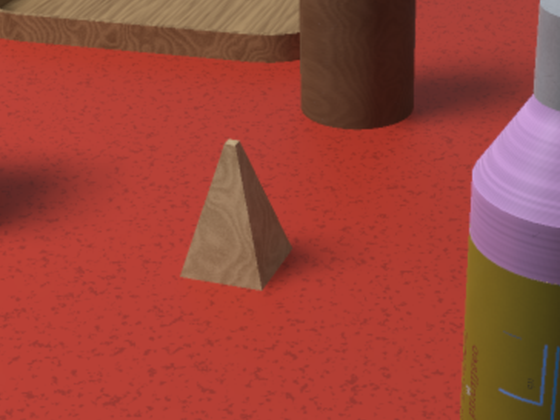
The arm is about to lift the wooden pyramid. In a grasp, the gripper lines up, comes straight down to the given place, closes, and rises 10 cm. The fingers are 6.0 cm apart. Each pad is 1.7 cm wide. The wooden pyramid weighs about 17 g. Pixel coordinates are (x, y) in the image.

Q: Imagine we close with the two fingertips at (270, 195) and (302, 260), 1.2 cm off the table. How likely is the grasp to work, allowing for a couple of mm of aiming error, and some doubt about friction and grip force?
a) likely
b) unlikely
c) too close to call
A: b
